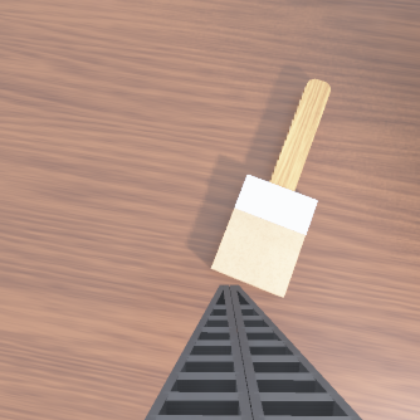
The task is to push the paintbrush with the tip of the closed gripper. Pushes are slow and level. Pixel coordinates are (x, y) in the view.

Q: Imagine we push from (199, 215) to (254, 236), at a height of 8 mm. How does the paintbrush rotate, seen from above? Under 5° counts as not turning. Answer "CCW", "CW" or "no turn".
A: CCW
